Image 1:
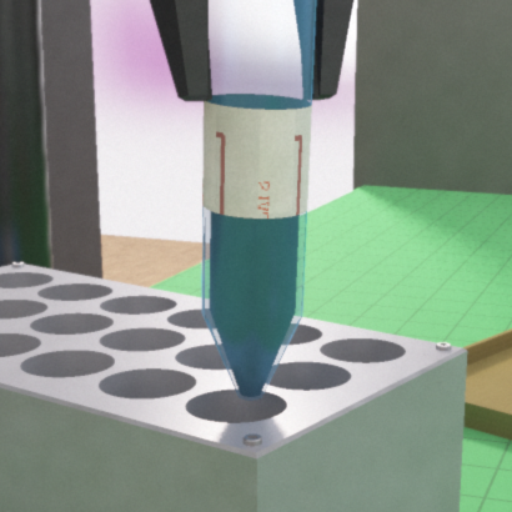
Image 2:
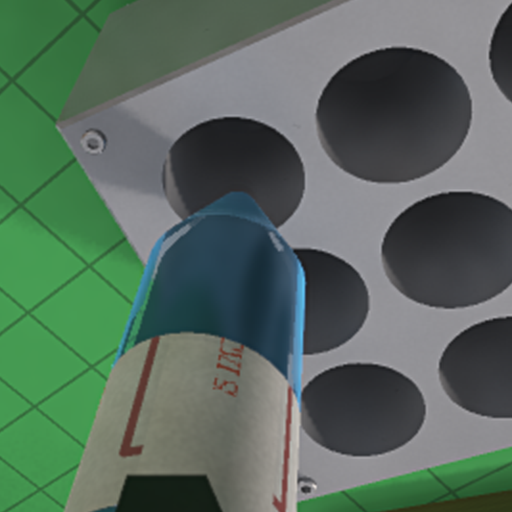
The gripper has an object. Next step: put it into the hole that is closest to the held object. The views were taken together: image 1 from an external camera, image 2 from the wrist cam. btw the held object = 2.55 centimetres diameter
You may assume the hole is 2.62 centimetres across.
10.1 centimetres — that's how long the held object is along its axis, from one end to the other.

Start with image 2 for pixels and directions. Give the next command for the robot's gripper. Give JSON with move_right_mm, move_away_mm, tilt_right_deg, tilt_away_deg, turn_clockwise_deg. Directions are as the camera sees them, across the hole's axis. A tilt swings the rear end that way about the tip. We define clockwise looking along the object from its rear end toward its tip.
{"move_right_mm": -1.2, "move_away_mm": -4.4, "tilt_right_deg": 4, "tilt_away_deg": 0, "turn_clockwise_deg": 0}
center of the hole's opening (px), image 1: (236, 405)
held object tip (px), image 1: (250, 395)
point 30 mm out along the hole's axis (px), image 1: (235, 292)
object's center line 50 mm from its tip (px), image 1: (255, 207)
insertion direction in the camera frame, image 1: [-0.03, 0.96, 0.28]
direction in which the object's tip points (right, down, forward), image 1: [-0.06, 0.94, 0.34]
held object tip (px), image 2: (238, 206)
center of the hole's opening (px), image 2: (232, 181)
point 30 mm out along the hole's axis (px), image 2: (227, 281)
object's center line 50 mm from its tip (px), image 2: (201, 407)
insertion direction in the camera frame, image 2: [0.12, -0.44, 0.89]
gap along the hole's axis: 1.5 mm
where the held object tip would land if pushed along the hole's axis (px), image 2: (238, 201)
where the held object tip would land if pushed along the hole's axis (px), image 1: (250, 401)
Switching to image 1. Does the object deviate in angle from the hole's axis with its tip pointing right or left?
left
